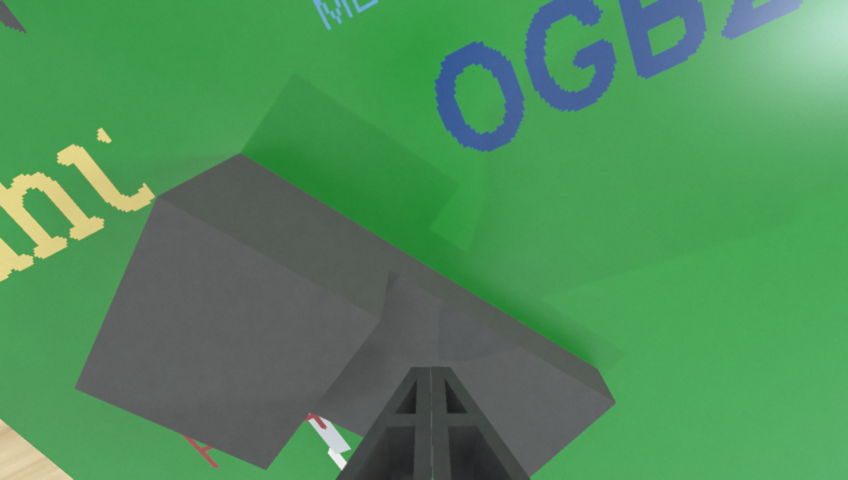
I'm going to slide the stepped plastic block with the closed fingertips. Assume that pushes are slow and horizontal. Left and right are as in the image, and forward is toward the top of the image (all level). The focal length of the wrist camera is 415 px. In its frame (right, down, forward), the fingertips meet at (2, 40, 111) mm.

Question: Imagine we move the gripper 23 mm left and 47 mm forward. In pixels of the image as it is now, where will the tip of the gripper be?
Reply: (327, 229)

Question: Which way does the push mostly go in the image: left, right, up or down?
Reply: up

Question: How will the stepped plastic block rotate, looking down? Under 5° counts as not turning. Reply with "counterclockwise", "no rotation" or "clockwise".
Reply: counterclockwise

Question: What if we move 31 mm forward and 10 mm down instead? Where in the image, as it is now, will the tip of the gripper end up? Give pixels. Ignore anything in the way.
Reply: (431, 271)
